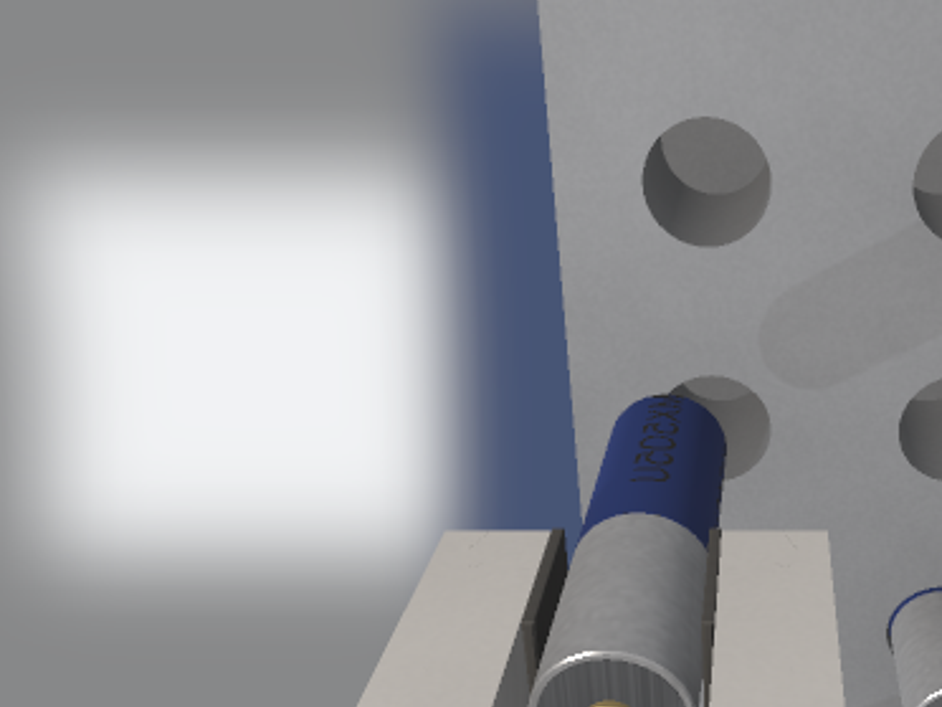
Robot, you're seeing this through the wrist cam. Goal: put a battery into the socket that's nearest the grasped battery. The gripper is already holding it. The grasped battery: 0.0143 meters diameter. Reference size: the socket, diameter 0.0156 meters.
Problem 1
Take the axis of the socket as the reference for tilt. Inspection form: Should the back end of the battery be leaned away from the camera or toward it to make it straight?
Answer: The back end should be leaned 2.1° toward the camera.

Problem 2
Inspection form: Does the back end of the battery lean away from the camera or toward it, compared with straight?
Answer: The back end leans 2.1° away from the camera.

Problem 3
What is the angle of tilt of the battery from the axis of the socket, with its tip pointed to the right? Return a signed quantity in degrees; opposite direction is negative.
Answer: 0.8

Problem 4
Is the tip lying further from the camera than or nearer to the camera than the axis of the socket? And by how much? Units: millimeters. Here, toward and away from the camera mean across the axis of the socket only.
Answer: Nearer, 2.5 mm

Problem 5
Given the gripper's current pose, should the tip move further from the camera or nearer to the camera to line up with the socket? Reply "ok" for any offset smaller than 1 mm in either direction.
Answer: Further

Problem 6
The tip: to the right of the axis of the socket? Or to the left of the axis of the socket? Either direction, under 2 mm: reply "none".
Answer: Left

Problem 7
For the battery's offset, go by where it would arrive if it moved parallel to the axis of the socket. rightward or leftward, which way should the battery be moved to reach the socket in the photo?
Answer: rightward
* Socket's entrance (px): [712, 429]
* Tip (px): [668, 445]
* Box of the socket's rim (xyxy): [654, 376, 770, 481]
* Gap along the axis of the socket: 11.7 mm
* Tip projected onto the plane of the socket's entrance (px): [675, 407]
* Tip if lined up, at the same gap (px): [708, 469]
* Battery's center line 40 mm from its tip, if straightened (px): [635, 635]
